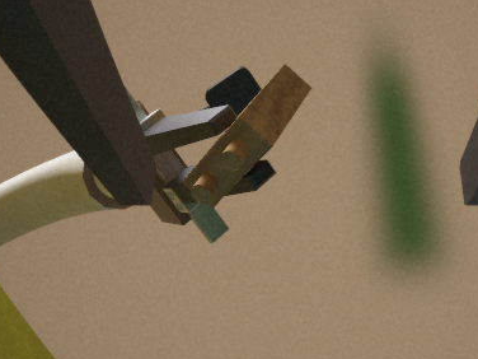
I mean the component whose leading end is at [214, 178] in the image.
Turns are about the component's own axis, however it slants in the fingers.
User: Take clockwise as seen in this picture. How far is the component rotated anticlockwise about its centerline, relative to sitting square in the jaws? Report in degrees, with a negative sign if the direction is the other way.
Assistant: 16
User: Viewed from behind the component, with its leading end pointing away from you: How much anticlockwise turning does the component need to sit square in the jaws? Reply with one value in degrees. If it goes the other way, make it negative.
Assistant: 16
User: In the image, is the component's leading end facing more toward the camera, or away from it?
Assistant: Toward
